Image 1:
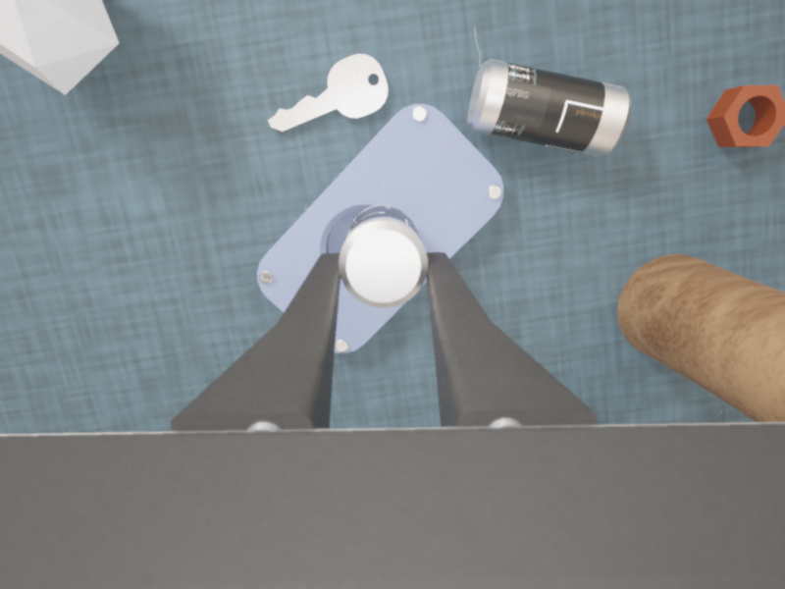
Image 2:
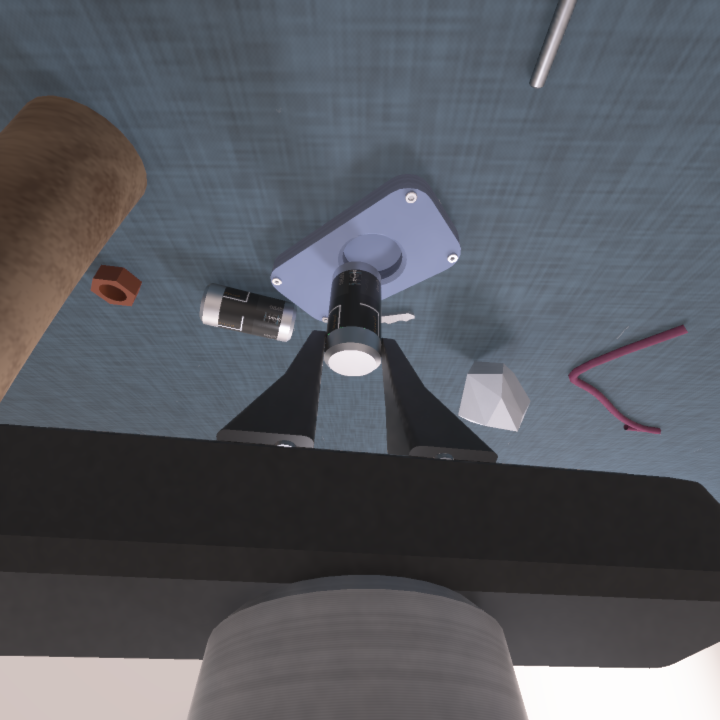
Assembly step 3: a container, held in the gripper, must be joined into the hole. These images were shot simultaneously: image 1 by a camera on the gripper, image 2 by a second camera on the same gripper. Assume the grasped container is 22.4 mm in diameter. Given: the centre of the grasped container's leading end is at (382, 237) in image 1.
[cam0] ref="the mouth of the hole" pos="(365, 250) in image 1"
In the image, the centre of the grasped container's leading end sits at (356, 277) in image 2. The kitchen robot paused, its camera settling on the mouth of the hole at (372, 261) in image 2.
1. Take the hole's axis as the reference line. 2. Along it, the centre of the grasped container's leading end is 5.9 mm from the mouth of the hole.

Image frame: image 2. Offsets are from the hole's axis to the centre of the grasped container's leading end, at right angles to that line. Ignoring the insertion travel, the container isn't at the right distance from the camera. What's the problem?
It's too far from the camera.
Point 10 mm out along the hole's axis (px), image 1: (364, 255)
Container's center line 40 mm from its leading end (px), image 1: (383, 260)
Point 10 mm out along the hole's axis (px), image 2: (371, 277)
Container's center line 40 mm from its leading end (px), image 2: (353, 348)
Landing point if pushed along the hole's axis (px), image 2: (357, 268)
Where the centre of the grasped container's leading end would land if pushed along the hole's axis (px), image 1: (382, 235)
